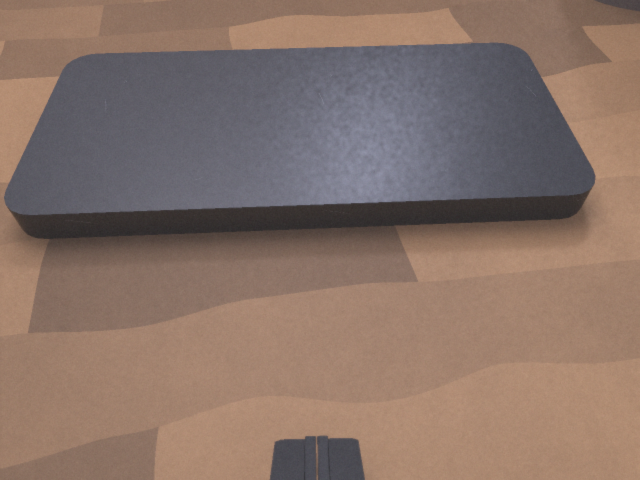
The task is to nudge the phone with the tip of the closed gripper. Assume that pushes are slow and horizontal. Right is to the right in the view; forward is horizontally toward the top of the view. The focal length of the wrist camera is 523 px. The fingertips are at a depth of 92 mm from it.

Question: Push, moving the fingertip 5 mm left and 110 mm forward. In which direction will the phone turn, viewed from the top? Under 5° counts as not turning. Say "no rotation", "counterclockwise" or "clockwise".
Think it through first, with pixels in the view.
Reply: The push goes from (316, 455) to (301, 90).
In the view, it goes mostly up.
The center of mass is at (302, 127).
The push's line passes through the center of mass.
Pushing up, through the center of mass, slides it with almost no turn.
Answer: no rotation
